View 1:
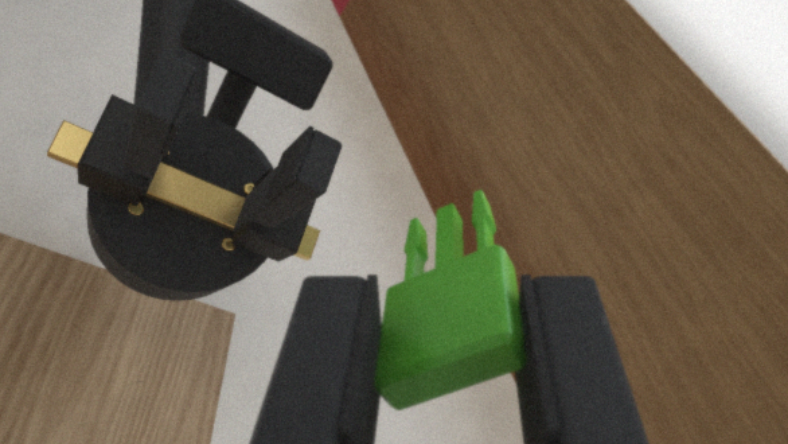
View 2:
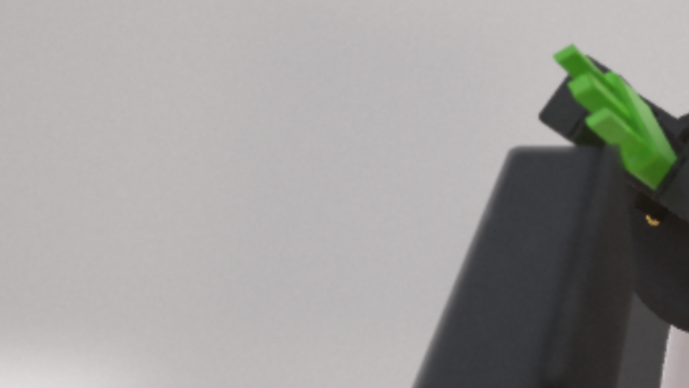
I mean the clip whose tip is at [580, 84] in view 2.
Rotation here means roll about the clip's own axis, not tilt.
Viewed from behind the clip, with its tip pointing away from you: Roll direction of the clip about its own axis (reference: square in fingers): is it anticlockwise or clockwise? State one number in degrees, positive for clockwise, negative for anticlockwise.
-26
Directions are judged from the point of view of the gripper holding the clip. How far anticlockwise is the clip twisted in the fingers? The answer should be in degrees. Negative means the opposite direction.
+26
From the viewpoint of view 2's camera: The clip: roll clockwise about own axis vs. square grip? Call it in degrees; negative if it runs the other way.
+26
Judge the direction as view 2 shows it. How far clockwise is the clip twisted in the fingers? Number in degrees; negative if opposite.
+26
